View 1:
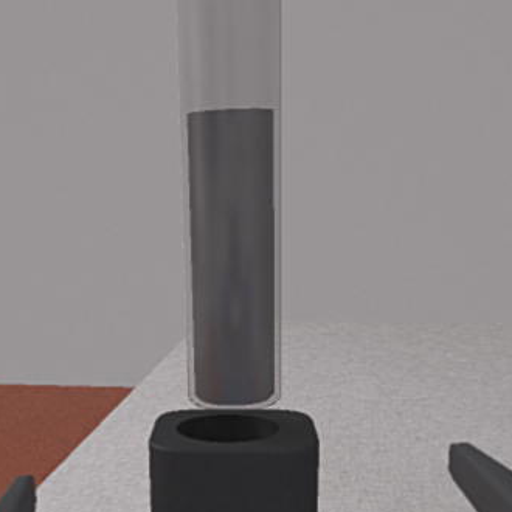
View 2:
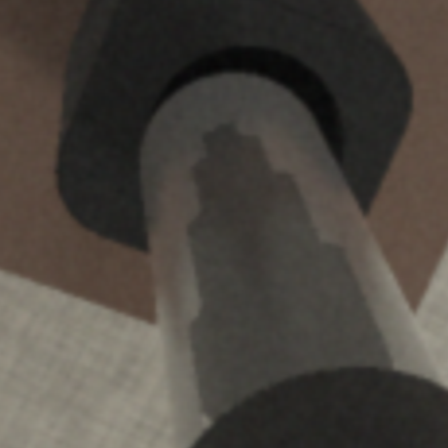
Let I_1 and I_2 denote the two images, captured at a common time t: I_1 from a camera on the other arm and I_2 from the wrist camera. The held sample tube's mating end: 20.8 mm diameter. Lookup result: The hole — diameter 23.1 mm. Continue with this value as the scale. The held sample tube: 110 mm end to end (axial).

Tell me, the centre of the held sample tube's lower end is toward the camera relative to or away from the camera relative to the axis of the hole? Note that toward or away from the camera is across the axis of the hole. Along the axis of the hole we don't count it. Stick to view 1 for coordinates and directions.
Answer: Away
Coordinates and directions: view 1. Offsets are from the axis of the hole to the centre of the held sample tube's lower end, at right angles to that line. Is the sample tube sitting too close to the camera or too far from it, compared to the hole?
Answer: Too far
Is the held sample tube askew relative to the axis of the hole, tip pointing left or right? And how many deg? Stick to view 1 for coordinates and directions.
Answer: Right, 1°
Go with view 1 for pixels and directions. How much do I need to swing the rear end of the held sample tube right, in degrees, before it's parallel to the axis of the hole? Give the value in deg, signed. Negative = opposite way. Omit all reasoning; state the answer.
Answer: 1
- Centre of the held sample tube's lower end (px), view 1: [234, 400]
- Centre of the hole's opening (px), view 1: [227, 427]
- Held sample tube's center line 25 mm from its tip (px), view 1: [232, 288]
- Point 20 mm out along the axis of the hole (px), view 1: [227, 339]
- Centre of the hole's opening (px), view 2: [245, 143]
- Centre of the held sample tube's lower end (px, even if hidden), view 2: [231, 161]
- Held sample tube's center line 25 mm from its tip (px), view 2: [250, 226]
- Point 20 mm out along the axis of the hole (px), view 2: [257, 191]
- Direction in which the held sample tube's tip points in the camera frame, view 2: [-0.04, -0.36, 0.93]
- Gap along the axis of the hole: 6.0 mm
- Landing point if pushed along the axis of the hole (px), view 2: [228, 148]
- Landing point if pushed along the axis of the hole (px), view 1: [234, 426]
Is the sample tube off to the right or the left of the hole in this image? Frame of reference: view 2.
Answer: The left
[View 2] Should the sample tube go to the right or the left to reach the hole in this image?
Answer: The right
